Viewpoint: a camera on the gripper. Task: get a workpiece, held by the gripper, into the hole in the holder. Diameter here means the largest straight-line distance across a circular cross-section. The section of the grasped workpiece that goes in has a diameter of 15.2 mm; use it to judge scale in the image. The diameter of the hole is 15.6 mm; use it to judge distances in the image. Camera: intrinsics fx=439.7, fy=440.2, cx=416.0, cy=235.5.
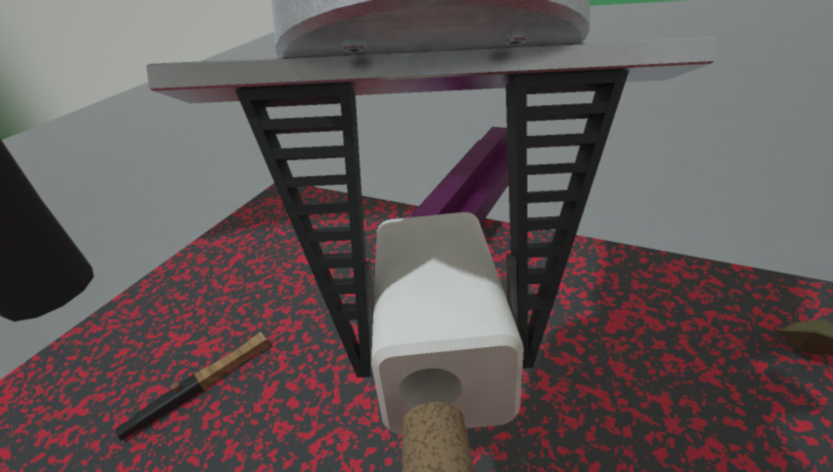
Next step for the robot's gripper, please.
It's lined up and straight, so push it straight in.
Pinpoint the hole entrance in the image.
[430, 390]
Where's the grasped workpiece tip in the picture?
[433, 422]
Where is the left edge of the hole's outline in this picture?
[398, 394]
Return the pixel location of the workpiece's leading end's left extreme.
[402, 425]
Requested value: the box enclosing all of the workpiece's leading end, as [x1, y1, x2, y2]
[402, 402, 463, 441]
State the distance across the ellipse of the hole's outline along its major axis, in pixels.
64
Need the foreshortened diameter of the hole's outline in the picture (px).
43
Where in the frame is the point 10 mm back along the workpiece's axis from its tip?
[437, 465]
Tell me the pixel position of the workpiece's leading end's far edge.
[435, 440]
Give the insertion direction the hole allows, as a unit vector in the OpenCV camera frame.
[-0.06, -0.52, 0.85]
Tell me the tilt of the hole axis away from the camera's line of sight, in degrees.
51
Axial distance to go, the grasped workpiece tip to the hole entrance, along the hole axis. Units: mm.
8.7 mm
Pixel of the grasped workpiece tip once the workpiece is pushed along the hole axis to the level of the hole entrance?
[430, 390]
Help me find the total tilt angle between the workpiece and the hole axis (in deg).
0
